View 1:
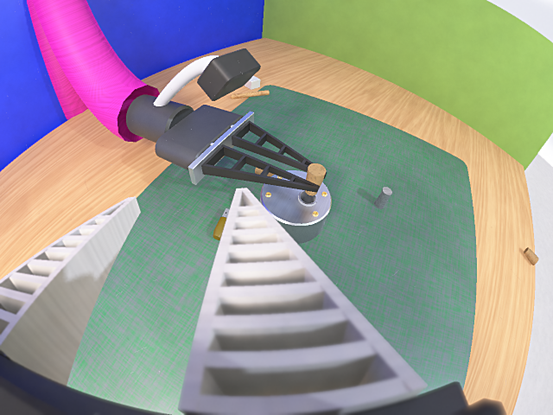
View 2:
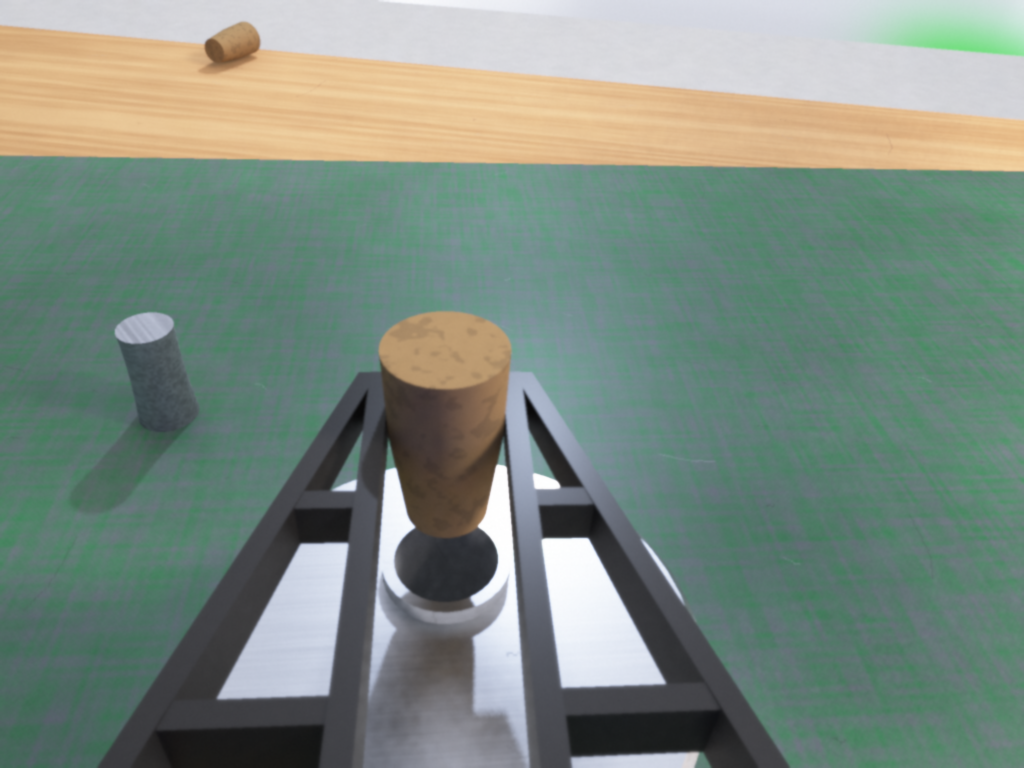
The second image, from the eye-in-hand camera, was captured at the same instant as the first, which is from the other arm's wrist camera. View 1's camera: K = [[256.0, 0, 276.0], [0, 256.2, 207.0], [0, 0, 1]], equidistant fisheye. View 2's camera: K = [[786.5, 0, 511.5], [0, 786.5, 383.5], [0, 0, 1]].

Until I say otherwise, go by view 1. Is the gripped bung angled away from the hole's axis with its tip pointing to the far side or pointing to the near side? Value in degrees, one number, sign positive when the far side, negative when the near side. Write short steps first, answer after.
If it were straight, the gripped bung would be seen about 43° from end-on
It's seen about 43° from end-on
Its rear end leans 43 - 43 = 0°
Final answer: 0
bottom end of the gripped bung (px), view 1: (311, 190)
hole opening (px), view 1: (308, 196)
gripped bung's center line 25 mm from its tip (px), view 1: (316, 172)
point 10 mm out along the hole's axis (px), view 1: (309, 190)
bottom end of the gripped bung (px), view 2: (446, 506)
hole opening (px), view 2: (446, 558)
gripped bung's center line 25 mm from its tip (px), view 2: (445, 367)
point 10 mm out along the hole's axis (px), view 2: (446, 512)
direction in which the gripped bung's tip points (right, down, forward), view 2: [-0.05, 0.78, 0.62]
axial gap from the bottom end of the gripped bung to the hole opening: 9.7 mm
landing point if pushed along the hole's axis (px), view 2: (447, 550)
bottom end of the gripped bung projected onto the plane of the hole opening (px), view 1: (309, 197)
